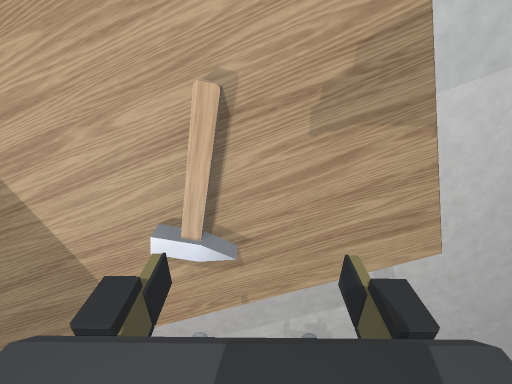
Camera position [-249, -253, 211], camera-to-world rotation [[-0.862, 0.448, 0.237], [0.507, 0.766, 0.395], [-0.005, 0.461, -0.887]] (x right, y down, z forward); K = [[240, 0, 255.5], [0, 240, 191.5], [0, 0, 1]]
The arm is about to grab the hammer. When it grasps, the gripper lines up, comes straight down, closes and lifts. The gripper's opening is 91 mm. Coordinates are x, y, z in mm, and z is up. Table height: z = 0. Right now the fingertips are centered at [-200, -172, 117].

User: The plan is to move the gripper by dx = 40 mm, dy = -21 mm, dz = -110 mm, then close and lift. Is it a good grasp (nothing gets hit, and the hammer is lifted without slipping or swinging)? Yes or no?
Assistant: Yes

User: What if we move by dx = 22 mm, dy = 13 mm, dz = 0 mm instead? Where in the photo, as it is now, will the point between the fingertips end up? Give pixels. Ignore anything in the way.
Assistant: [232, 297]

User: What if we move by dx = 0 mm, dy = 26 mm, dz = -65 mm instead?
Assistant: [271, 229]
